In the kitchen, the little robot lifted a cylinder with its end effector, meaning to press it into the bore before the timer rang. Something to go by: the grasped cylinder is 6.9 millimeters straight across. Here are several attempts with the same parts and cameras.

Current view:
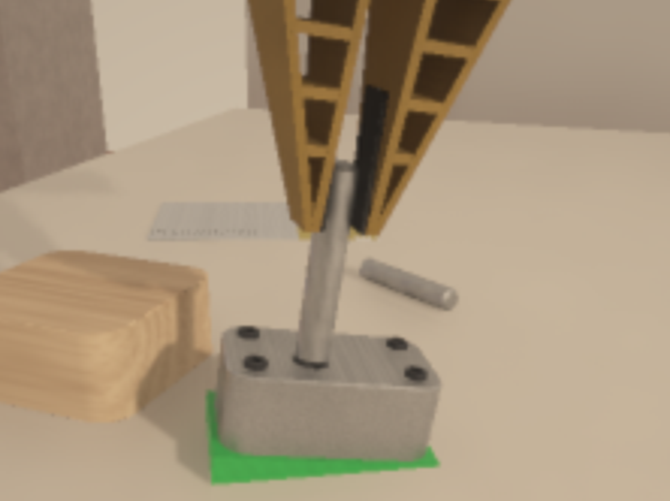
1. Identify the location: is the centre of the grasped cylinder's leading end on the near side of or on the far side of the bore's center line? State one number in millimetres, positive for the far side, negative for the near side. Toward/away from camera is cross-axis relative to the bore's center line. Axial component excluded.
0.0

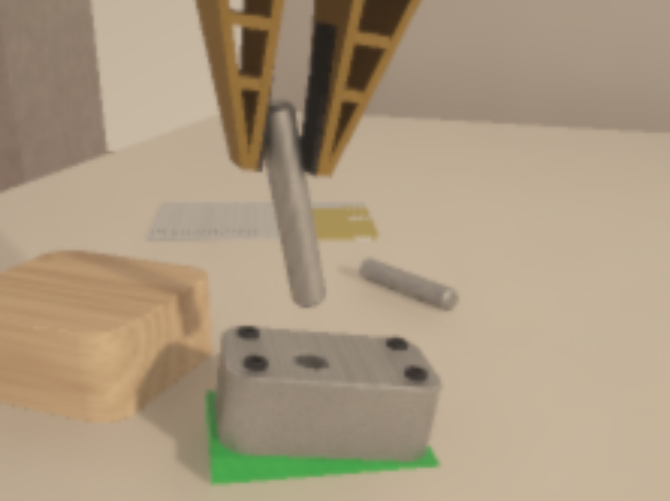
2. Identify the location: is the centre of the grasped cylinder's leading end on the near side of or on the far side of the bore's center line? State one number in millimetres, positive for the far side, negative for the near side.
+5.8
